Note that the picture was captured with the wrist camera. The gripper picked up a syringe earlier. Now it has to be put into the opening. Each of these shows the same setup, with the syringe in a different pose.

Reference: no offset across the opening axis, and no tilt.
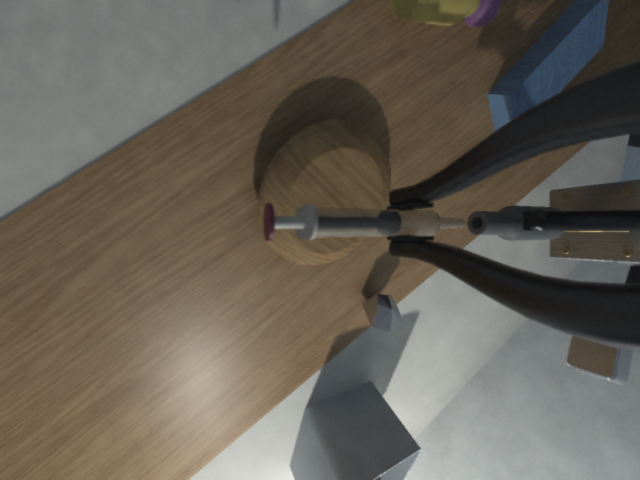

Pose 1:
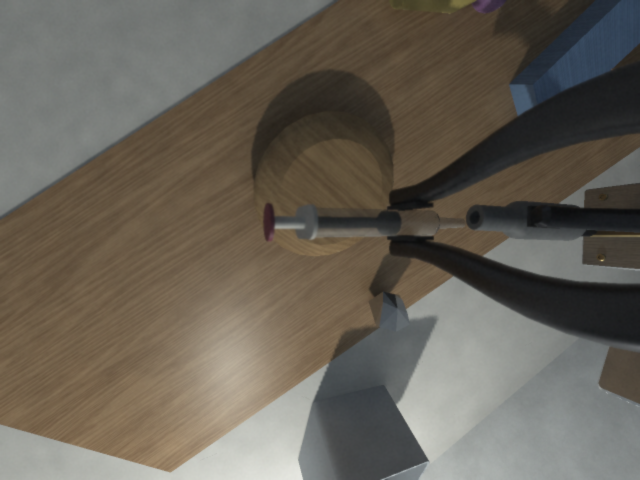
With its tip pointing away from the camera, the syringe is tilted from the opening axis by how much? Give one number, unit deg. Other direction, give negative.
+9

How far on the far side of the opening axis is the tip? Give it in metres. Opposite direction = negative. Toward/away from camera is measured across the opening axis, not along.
+0.005

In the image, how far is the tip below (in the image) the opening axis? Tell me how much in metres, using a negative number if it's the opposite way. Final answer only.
+0.003

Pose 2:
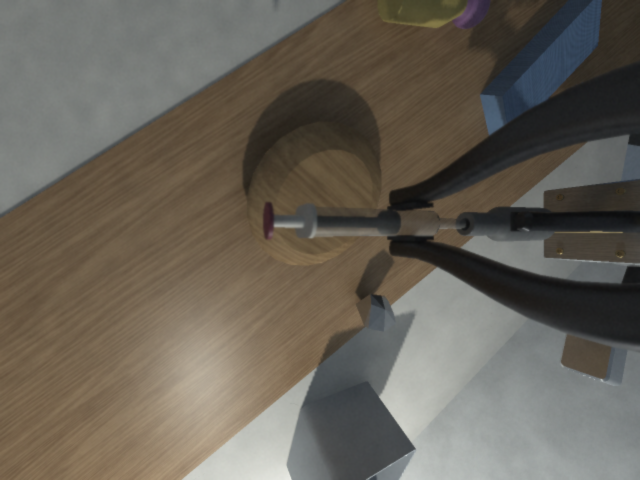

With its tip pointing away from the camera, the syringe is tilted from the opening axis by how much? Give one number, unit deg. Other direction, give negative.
0

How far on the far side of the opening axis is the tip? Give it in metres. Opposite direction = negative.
-0.003

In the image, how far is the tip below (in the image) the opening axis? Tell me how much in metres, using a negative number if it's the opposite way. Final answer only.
0.000

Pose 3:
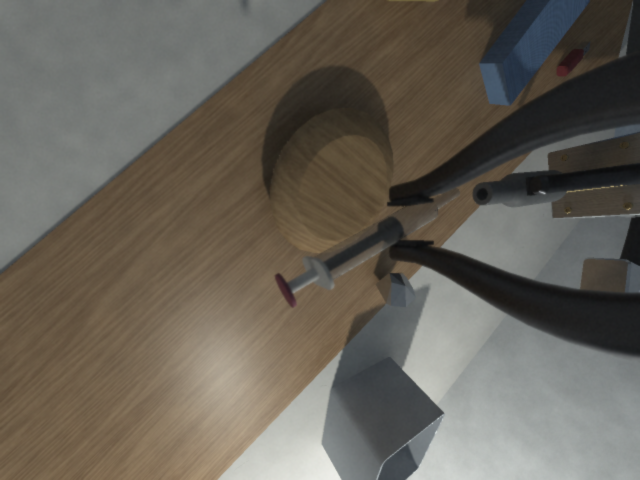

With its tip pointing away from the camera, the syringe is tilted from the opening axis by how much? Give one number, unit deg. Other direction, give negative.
+1

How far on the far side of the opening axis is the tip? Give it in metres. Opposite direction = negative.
-0.002

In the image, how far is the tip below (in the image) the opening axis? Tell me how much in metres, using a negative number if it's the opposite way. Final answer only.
-0.003

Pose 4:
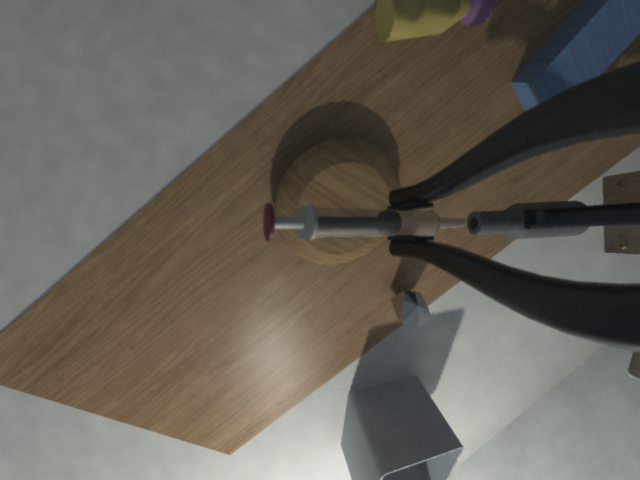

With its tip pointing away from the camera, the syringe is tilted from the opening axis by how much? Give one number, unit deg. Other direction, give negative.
+15

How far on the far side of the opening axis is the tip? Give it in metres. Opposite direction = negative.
-0.006

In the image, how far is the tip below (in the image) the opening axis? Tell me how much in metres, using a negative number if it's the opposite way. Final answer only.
-0.001

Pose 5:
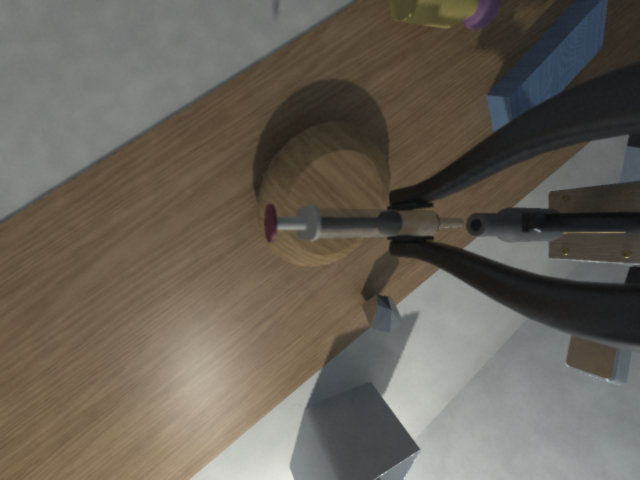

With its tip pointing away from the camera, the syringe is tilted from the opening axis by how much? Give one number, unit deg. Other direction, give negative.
+2

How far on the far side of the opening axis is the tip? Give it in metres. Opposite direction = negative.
+0.001

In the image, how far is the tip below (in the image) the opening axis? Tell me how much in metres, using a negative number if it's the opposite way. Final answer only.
-0.001

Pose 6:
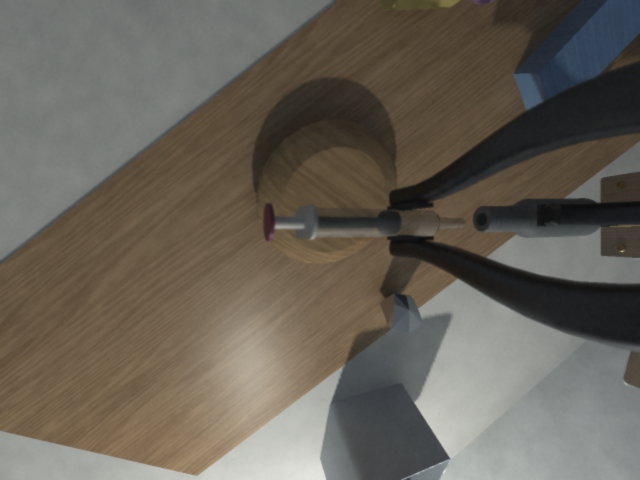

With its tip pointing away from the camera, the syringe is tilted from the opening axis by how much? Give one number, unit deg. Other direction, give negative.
+11

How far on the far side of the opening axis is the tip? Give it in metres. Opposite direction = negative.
+0.009

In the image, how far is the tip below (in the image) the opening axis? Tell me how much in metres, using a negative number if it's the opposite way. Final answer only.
+0.002
